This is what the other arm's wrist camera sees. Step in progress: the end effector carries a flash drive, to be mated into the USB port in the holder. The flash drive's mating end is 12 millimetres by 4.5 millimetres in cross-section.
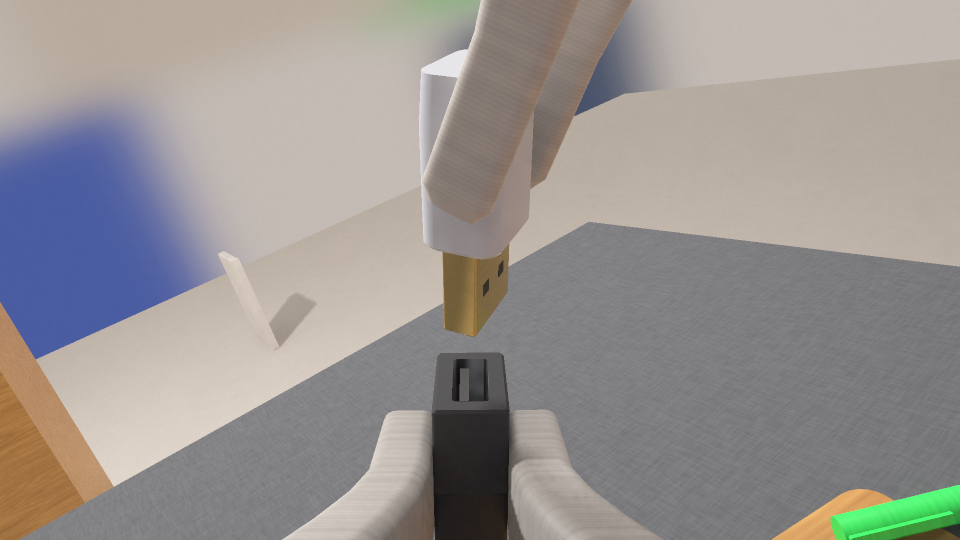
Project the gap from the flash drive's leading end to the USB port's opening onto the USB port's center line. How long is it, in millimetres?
11.6 mm
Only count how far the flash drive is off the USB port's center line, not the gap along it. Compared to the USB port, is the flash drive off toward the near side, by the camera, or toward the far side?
Toward the near side, 2.4 mm.
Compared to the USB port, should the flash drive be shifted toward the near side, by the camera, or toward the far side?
Toward the far side, 2.4 mm.
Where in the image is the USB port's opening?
[470, 378]
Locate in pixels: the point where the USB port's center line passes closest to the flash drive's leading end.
[470, 304]
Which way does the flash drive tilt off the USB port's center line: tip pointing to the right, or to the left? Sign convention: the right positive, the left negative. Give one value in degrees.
0
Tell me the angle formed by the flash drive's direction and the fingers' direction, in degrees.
20
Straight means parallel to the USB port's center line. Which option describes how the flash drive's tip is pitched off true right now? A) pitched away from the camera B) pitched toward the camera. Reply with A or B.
A
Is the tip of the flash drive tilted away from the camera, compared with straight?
Yes
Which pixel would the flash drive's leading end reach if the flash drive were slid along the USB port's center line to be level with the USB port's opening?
[477, 387]
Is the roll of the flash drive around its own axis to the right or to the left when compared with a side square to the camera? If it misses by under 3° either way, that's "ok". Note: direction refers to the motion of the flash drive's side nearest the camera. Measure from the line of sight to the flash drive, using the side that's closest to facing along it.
left
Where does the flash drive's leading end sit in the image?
[477, 310]
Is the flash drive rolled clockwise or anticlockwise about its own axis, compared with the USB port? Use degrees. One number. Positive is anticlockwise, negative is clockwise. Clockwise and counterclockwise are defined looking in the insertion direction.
-23
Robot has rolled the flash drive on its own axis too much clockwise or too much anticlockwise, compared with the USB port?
clockwise
